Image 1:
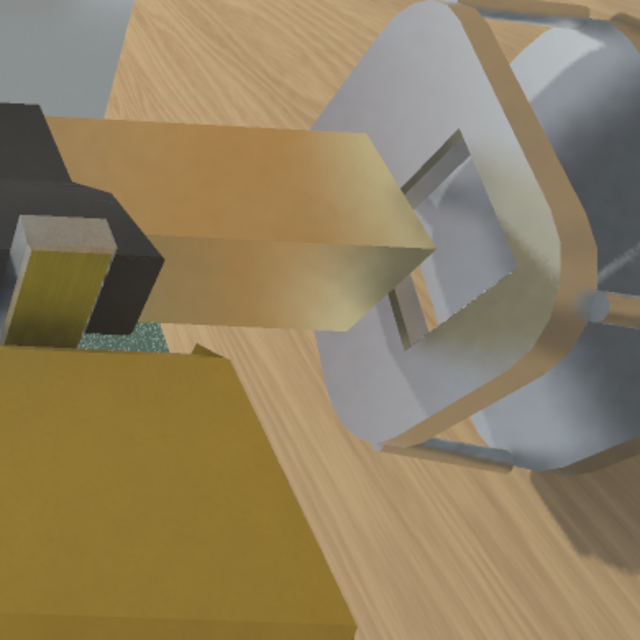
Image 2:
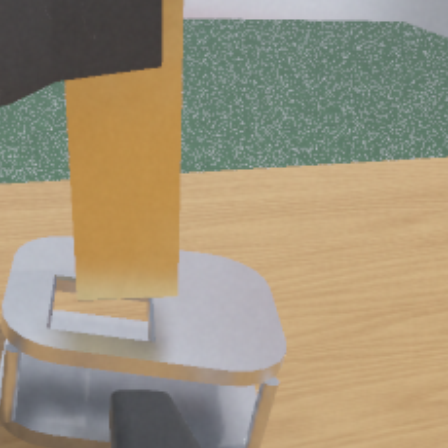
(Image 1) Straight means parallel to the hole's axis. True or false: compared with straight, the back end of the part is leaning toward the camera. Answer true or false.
true
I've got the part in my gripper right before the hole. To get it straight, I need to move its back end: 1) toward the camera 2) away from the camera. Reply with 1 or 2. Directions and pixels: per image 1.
2
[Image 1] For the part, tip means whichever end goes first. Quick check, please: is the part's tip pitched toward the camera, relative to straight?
No
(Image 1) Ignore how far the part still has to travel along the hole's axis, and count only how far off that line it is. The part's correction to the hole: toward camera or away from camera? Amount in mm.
Toward camera, 9.5 mm.
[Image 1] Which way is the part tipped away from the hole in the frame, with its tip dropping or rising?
rising
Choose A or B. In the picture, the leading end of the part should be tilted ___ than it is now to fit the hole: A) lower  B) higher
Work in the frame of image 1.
A
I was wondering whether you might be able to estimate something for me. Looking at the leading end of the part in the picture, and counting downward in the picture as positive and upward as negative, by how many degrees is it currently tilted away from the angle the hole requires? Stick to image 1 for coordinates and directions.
-5°
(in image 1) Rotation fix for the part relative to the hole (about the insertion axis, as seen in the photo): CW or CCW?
CW
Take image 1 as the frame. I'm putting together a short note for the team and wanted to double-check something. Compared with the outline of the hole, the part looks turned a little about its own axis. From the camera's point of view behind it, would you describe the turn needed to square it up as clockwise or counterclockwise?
Clockwise
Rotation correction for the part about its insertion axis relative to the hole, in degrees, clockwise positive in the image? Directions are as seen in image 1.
+3
